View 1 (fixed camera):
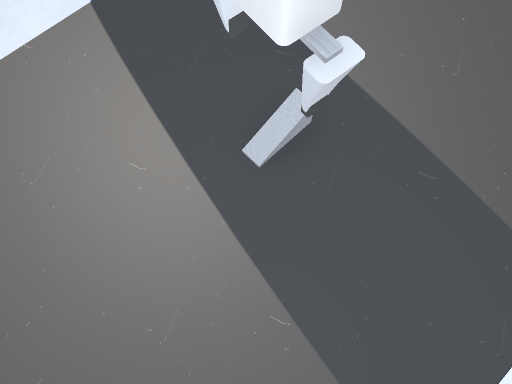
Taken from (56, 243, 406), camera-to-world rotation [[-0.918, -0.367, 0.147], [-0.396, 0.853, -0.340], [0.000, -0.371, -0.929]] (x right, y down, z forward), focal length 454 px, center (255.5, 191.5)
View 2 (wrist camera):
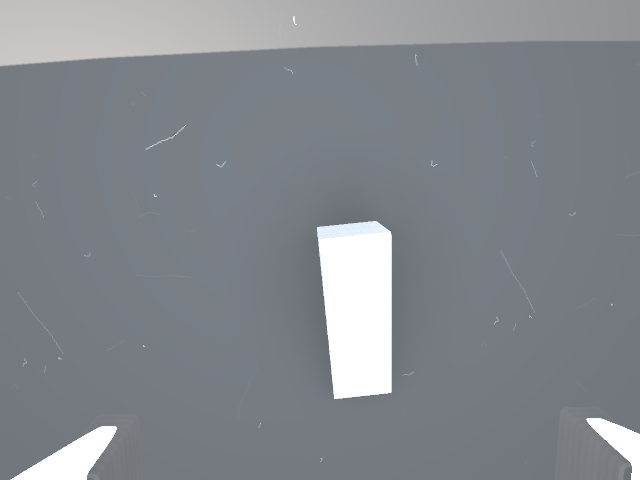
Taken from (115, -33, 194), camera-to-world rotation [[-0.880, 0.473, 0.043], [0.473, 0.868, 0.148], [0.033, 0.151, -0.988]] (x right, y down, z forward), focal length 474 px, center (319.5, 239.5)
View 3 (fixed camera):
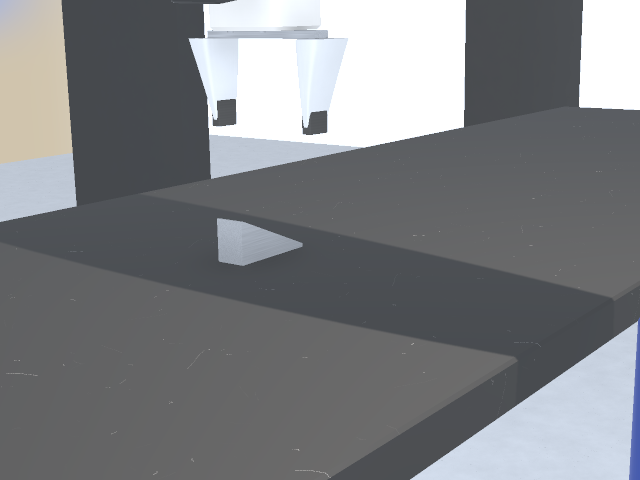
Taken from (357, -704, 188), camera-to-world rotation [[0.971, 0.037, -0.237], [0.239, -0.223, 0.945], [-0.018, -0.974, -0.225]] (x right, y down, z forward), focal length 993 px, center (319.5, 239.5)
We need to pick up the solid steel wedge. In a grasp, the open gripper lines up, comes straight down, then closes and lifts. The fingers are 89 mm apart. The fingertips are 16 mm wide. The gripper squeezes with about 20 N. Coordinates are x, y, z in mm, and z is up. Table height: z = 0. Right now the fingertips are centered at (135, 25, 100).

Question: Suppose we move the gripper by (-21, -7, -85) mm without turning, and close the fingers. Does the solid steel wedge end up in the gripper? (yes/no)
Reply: yes

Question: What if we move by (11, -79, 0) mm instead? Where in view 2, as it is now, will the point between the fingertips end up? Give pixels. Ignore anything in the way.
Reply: (107, 143)

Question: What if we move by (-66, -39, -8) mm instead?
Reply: (535, 144)

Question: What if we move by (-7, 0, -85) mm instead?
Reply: (346, 314)

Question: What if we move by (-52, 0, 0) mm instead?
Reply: (571, 338)
